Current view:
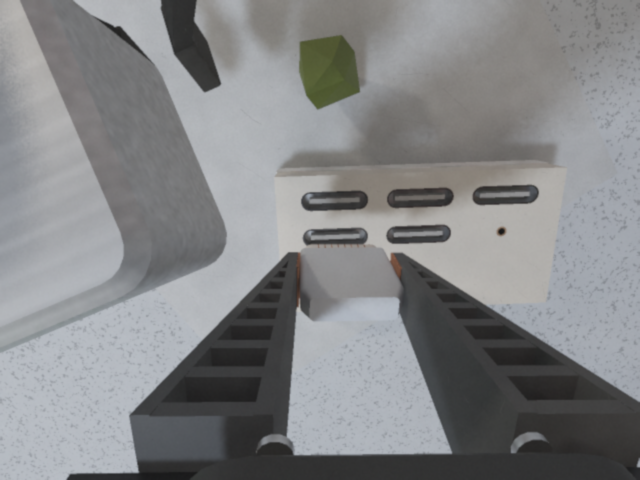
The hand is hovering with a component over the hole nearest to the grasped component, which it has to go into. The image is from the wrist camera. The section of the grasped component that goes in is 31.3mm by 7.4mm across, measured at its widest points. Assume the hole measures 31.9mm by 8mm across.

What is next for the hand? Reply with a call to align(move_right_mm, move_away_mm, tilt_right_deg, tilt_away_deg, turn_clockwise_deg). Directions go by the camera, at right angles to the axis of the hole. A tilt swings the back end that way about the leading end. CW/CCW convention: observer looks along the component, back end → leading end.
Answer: align(-1.1, 4.9, -1, -5, -2)
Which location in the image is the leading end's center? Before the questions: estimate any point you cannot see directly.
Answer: [340, 252]
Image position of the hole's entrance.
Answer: [335, 237]
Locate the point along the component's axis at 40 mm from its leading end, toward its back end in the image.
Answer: [352, 302]
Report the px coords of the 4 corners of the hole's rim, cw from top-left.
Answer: [304, 231], [365, 228], [365, 243], [305, 245]
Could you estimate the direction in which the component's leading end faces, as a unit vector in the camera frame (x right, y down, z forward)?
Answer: [-0.06, -0.37, 0.93]
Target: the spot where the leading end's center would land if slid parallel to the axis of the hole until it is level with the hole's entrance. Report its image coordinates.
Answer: [335, 227]
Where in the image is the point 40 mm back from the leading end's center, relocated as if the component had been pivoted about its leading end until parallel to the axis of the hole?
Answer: [349, 294]
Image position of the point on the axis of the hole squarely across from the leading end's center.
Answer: [340, 263]
